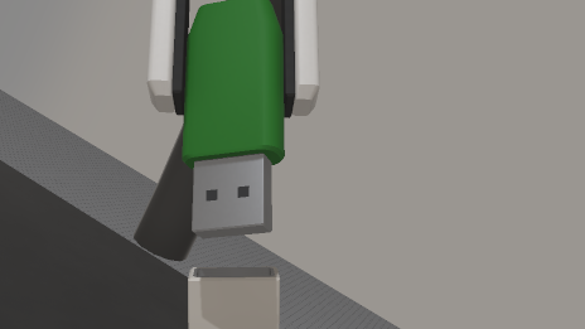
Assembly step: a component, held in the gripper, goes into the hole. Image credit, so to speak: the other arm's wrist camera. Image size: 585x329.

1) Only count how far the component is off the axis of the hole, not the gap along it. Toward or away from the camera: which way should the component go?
Away from the camera
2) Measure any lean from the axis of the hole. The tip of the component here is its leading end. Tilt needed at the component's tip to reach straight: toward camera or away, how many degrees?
Away, 28°
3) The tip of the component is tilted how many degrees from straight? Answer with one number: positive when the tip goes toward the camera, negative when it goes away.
+28°
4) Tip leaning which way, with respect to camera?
Toward the camera.
